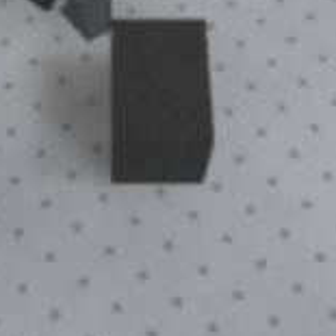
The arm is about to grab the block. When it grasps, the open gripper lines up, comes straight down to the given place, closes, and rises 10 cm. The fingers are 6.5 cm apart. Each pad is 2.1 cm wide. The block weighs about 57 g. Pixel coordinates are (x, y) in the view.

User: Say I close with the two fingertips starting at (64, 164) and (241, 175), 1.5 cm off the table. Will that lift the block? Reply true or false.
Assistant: true
